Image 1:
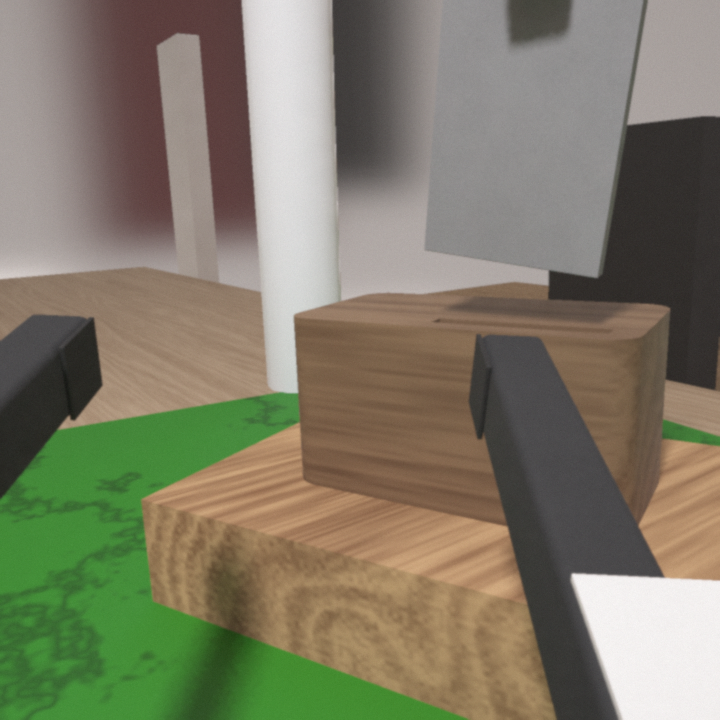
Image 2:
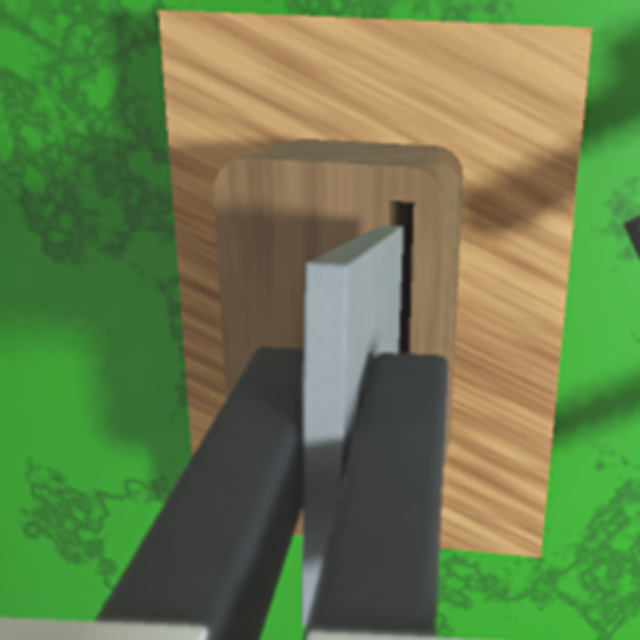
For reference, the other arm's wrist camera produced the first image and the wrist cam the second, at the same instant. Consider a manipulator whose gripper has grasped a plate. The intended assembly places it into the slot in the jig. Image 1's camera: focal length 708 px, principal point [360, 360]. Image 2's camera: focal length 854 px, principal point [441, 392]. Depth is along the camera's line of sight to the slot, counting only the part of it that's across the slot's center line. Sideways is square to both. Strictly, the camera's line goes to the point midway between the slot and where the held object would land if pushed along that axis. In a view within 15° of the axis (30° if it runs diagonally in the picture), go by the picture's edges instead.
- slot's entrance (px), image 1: [517, 325]
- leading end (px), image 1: [508, 261]
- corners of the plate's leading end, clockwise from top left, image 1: [424, 250], [431, 247], [602, 274], [597, 278]
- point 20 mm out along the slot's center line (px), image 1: [518, 253]
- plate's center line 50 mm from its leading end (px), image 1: [531, 65]
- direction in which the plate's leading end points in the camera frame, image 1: [-0.04, 0.93, 0.36]
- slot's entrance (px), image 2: [399, 299]
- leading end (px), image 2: [388, 329]
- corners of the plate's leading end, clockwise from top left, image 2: [380, 225], [402, 226], [395, 427], [374, 426]
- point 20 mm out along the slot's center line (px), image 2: [386, 321]
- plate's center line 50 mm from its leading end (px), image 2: [365, 373]
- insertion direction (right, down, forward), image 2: [0.11, -0.36, 0.93]
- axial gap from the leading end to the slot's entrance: 17.7 mm
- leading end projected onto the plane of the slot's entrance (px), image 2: [399, 309]
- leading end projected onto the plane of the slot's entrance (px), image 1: [508, 324]
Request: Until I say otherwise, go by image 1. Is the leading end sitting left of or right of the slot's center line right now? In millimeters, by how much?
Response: left, 2.6 mm
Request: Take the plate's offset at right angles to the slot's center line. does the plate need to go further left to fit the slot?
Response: no
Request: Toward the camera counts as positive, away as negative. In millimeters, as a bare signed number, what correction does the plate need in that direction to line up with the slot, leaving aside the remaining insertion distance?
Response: 0.9
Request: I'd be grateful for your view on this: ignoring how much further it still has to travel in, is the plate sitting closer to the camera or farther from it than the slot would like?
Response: farther
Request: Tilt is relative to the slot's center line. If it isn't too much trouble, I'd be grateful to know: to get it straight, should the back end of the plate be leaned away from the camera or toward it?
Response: Away
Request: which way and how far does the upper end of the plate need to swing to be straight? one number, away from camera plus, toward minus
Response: +7°
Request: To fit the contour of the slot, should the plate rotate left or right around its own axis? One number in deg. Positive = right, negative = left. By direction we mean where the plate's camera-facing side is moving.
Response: 0
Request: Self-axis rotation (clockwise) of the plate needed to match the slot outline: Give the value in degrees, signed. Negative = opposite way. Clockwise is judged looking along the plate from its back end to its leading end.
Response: 0
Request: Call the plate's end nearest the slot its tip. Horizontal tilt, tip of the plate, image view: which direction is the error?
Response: Left
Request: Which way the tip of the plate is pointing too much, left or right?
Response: It points too much to the left.
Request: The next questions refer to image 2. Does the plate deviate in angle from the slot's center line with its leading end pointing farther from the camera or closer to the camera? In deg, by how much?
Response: farther, 9°
